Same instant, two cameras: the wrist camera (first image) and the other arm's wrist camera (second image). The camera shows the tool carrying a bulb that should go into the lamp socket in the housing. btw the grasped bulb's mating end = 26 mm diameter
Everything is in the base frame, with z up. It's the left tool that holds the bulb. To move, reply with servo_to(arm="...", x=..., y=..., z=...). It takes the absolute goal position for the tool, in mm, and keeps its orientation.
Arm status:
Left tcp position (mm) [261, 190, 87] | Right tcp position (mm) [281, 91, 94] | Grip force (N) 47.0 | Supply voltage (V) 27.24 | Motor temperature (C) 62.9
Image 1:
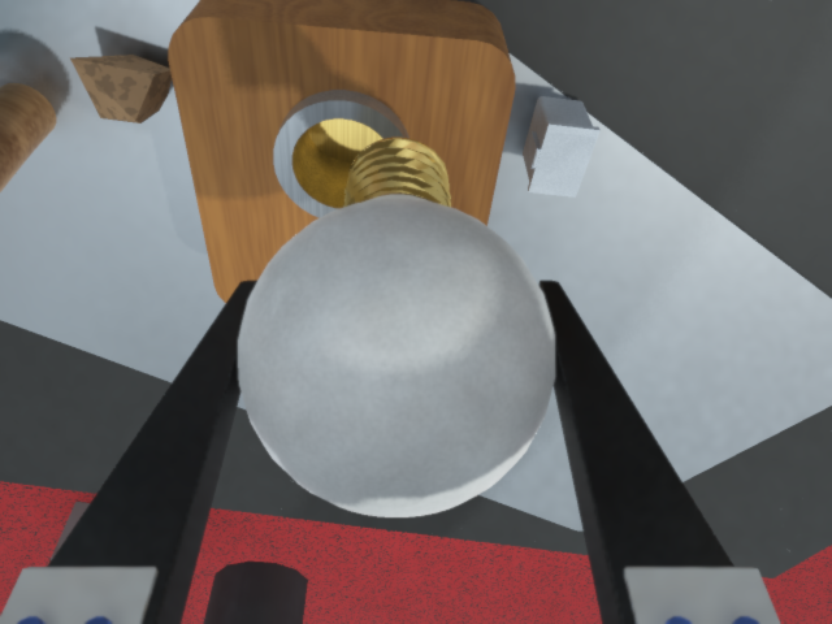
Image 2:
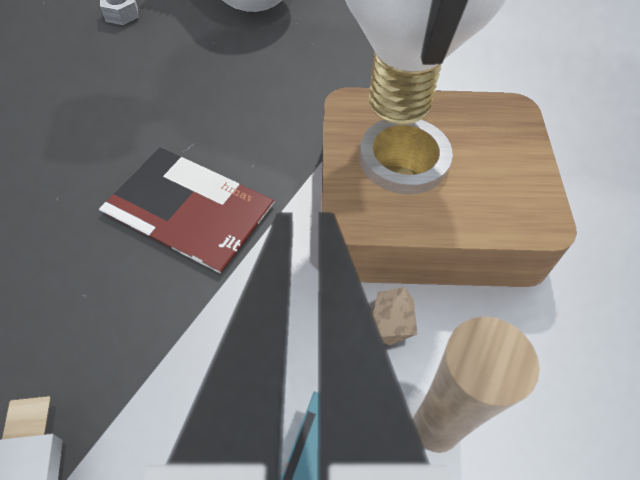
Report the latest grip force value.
47.0 N
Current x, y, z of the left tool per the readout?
[261, 190, 87]
